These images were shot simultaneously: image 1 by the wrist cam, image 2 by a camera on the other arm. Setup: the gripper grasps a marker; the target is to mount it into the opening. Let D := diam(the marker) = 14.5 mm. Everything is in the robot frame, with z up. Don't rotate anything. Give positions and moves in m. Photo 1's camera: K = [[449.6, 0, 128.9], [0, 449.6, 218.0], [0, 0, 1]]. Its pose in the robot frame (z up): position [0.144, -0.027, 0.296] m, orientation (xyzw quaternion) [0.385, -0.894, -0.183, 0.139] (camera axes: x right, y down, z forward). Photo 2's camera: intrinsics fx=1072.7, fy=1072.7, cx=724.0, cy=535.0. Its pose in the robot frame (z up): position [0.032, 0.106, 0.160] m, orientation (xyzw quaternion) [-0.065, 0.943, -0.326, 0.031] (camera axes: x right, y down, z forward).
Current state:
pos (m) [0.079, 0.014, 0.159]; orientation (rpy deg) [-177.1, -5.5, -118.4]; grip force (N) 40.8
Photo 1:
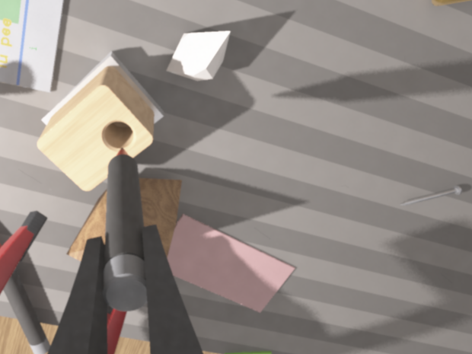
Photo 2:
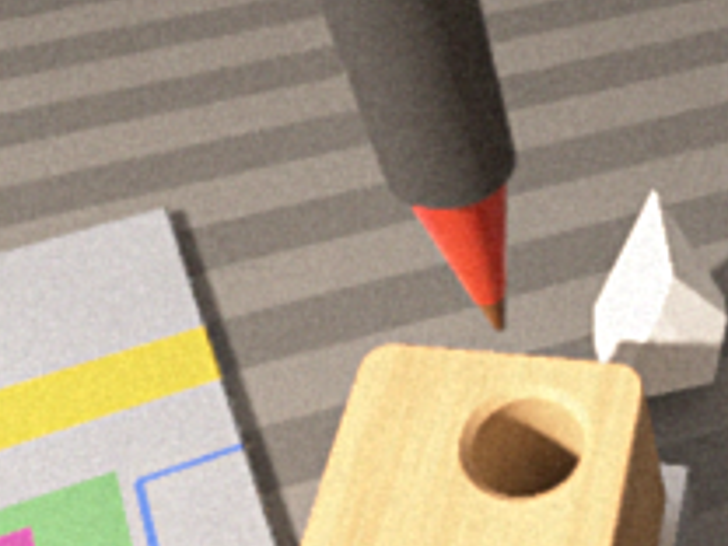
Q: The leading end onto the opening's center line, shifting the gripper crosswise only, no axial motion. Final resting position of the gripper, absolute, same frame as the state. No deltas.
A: [0.079, 0.018, 0.158]
